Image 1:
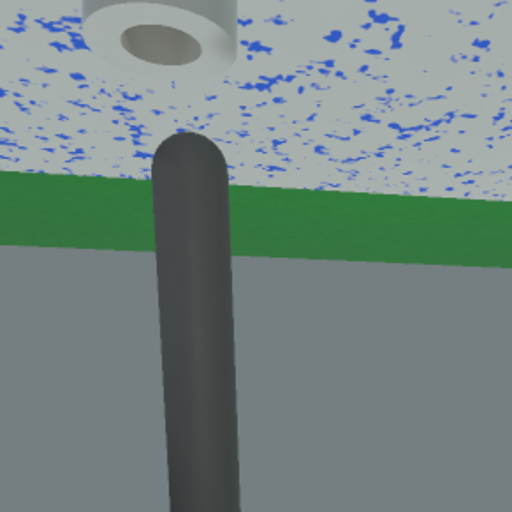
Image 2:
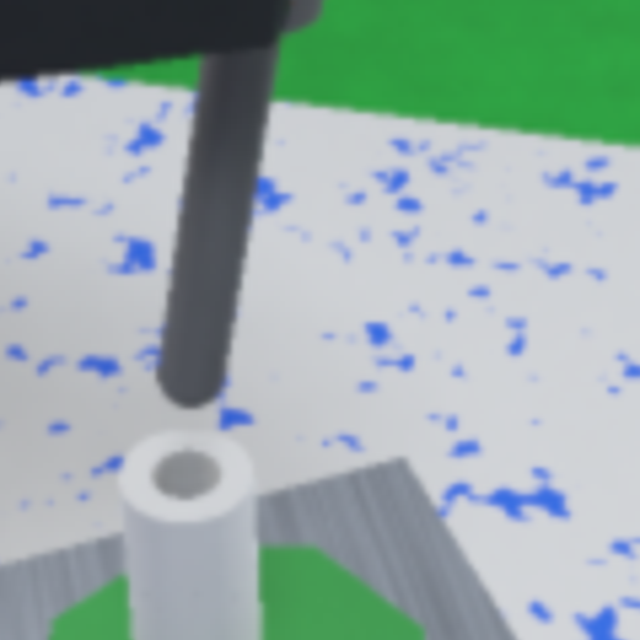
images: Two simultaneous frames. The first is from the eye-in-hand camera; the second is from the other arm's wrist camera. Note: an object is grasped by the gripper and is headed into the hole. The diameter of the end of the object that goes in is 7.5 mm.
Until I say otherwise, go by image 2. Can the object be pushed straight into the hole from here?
No. Swing the object's tail end 9° left, pivoting on its tip. Shift the object 0.1 cm left and 0.3 cm towards the camera. Then slide it straight in.
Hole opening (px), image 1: [161, 46]
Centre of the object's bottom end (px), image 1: [188, 133]
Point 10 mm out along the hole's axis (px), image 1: [160, 149]
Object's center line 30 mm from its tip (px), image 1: [202, 433]
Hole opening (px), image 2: [186, 474]
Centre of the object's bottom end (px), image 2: [187, 399]
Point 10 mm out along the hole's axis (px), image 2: [181, 404]
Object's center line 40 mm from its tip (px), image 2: [235, 89]
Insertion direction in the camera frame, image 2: [0.05, 0.84, 0.54]
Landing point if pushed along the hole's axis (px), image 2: [191, 457]
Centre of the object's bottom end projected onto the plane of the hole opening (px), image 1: [189, 47]
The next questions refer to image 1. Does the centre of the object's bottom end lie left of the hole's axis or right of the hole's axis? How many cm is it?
Right, 0.3 cm
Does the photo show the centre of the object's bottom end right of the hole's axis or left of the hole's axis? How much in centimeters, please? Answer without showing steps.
Right, 0.3 cm
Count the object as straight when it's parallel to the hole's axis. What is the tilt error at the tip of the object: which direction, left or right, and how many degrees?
Left, 3°
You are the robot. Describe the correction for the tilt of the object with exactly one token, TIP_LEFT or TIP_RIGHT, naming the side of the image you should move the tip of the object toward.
TIP_RIGHT
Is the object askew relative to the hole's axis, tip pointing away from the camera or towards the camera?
Towards
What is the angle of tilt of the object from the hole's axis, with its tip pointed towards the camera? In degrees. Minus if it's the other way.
9
